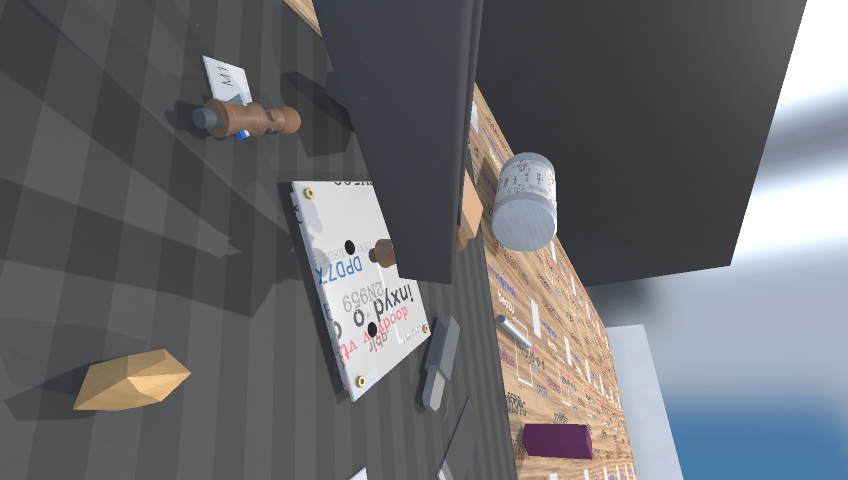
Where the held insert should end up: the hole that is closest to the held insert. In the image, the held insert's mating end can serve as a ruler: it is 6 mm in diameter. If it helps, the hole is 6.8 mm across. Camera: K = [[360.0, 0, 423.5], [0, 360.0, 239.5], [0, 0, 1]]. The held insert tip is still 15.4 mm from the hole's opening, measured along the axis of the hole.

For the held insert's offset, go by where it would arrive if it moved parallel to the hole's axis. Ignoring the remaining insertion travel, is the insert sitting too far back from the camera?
No.
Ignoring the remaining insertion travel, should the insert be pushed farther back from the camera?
Yes.
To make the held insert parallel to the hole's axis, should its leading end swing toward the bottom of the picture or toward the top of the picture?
Down
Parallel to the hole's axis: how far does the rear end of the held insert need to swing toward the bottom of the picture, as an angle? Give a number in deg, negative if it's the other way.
-2
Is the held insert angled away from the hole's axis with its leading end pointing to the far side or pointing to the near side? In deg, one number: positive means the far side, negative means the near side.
+2
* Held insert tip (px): (372, 255)
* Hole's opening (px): (349, 247)
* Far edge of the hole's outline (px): (354, 246)
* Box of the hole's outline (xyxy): [344, 239, 355, 255]
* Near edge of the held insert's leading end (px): (368, 257)
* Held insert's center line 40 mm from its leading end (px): (461, 236)
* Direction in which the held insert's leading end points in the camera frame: [-0.85, 0.19, 0.49]
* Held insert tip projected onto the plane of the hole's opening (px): (344, 263)
